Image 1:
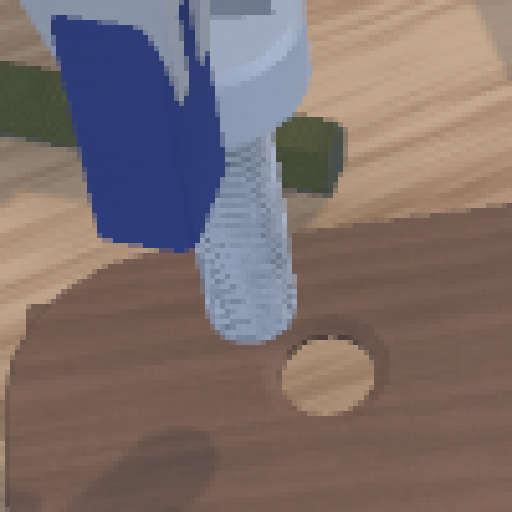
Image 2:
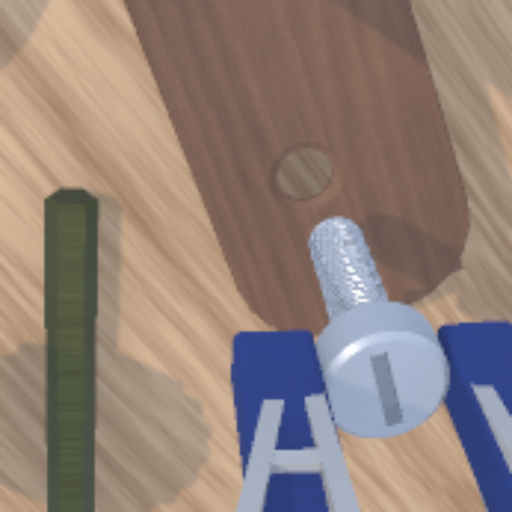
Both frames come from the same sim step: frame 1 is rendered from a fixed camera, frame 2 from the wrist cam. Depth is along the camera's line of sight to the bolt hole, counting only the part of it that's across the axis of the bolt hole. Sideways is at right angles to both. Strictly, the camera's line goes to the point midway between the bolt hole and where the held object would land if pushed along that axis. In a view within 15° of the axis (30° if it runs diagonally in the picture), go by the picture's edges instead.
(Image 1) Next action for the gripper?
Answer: Tilt the grasped screw's back end 3° nearer to the camera, pivoting on its leading end. Move the grasped screw 5.5 mm to the right. Then slide it straight in.
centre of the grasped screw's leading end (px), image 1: x=252, y=309
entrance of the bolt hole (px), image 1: x=326, y=368
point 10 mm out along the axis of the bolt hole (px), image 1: x=316, y=308
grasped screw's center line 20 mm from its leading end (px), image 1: x=229, y=162
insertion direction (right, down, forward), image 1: [0.04, 0.65, 0.76]
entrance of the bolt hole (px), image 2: x=306, y=176
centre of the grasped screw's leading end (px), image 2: x=335, y=240
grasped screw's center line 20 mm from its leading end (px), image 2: x=359, y=310
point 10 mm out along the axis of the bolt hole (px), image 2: x=319, y=204
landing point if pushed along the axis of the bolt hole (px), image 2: x=318, y=206
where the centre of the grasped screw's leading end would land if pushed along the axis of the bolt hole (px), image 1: x=267, y=380
